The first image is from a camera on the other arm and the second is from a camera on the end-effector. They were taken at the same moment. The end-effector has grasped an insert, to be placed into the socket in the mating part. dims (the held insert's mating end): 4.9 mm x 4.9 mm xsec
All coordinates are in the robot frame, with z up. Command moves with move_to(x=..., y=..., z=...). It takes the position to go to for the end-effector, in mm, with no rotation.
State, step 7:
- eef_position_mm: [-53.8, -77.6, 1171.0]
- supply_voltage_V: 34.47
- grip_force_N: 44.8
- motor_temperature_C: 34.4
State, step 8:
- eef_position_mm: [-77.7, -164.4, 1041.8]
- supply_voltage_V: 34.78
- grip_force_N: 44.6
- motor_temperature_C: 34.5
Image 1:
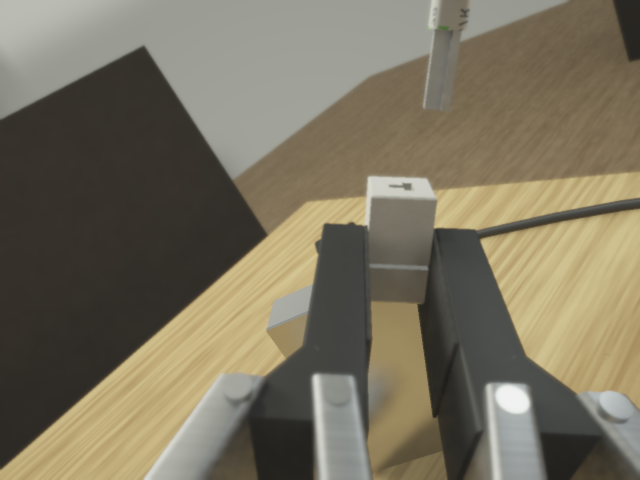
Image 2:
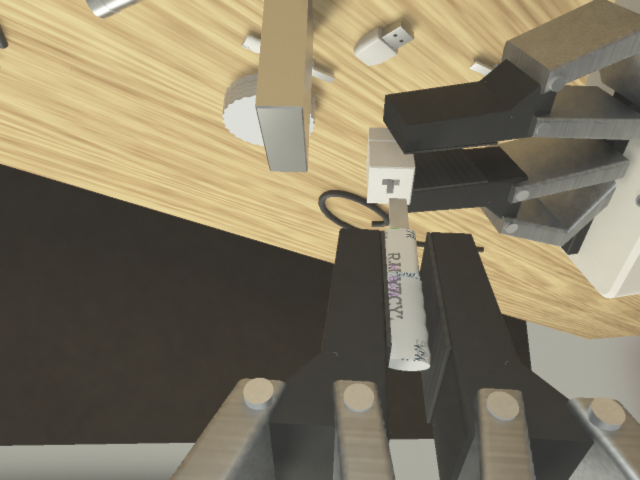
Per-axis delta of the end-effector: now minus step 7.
[-23.9, -86.8, -129.2]

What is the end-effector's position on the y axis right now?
-164.4 mm

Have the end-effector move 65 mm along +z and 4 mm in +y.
move_to(x=-77.7, y=-160.4, z=1106.8)
